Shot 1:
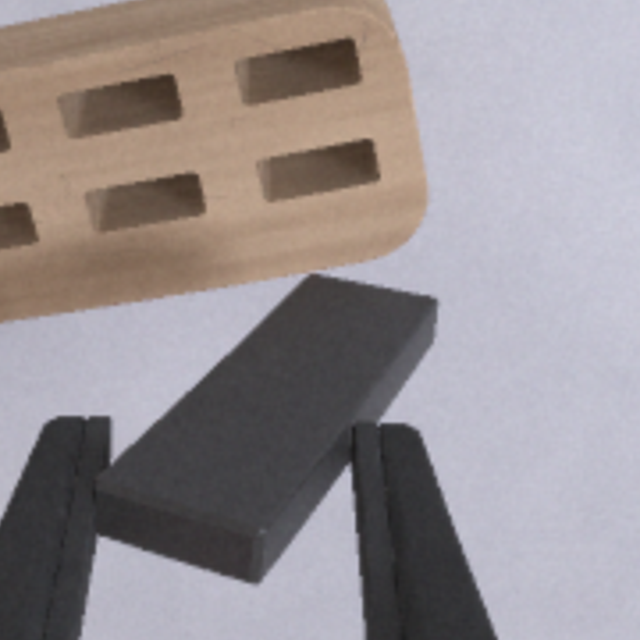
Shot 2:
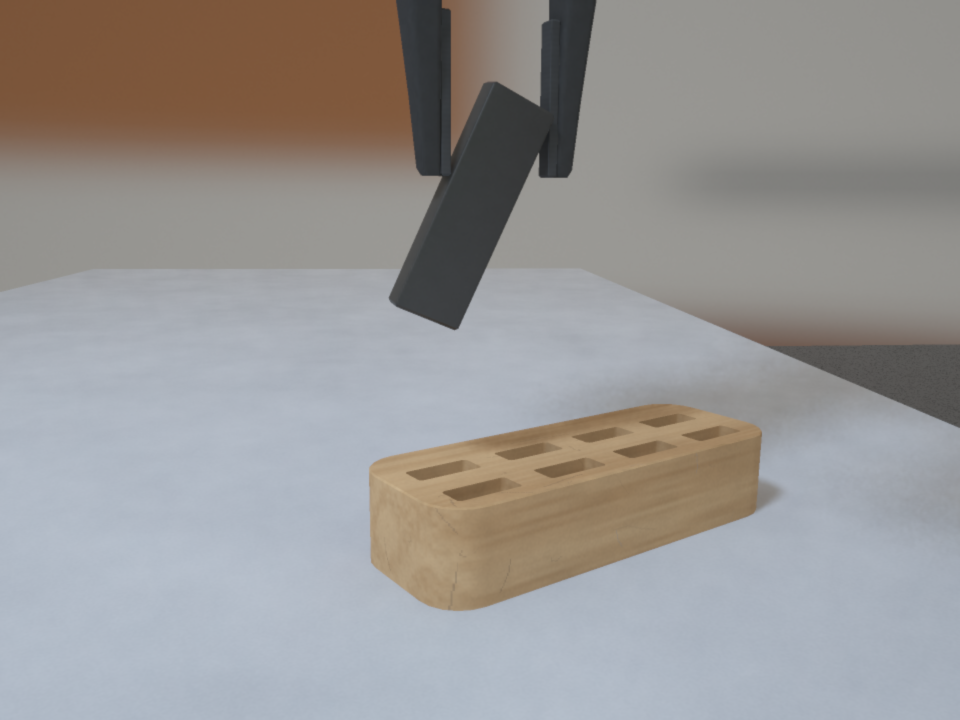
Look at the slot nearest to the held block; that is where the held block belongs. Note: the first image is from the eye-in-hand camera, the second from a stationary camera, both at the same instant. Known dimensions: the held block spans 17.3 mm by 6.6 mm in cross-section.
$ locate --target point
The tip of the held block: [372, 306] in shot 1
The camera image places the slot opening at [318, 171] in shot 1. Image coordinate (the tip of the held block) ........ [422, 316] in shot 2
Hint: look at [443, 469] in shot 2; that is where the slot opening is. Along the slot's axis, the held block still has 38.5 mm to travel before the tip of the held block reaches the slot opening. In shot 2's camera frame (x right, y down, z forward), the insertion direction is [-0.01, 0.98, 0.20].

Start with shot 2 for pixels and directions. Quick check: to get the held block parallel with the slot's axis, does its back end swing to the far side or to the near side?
near side
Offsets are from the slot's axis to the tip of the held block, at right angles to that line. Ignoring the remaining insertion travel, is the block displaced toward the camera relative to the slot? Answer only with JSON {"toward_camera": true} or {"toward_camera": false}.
{"toward_camera": true}
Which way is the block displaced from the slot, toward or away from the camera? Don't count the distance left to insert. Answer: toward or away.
toward
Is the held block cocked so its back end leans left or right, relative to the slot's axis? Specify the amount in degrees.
right, 24°
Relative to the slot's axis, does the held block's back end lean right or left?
right
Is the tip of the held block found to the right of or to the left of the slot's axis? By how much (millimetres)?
left, 5.0 mm
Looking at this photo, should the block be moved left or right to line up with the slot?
It should be moved right.
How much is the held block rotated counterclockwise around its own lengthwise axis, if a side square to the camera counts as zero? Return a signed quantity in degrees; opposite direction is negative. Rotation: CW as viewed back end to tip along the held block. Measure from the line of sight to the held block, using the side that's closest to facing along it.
+22
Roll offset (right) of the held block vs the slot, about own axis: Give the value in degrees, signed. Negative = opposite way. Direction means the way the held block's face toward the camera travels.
-13
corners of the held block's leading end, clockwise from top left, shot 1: [315, 275], [434, 299], [430, 337], [312, 312]
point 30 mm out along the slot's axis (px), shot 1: [329, 268]
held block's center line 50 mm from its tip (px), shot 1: [196, 508]
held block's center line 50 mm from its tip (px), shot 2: [511, 118]
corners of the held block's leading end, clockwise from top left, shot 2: [389, 301], [447, 325], [454, 330], [396, 306]
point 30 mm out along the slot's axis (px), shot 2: [443, 350]
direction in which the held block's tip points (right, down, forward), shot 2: [-0.42, 0.90, 0.11]
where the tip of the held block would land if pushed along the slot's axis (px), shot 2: [423, 471]
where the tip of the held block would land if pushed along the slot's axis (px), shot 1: [351, 175]
